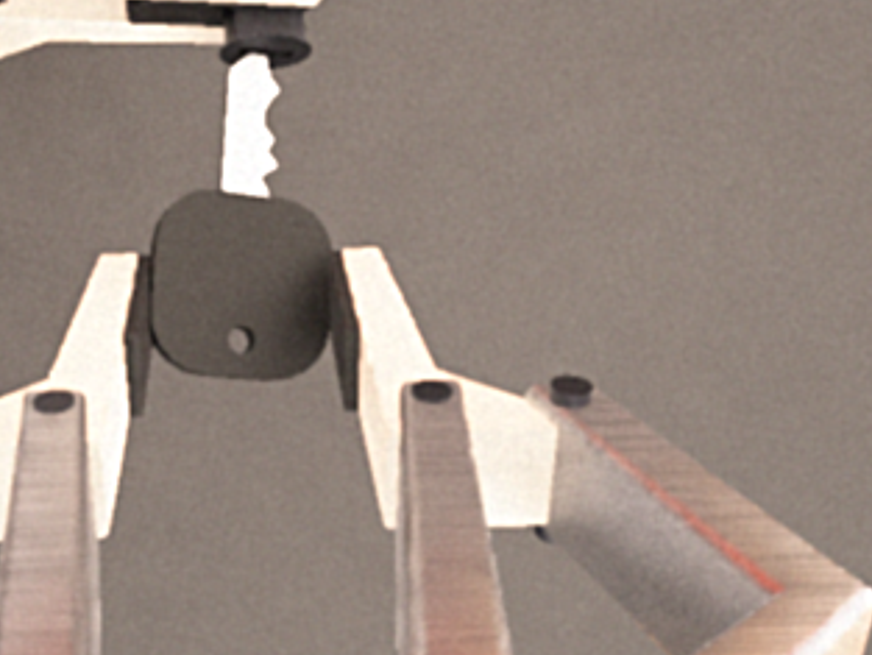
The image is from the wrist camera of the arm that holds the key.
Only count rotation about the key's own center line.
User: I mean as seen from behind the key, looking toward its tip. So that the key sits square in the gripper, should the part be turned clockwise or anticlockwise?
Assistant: Anticlockwise
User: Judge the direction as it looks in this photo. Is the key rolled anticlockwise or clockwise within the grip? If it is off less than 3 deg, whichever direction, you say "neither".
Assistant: Clockwise
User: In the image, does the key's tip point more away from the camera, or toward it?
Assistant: Away
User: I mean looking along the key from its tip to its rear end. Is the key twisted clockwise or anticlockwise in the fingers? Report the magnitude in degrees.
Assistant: Anticlockwise, 17 deg
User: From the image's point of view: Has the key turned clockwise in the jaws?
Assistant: Yes
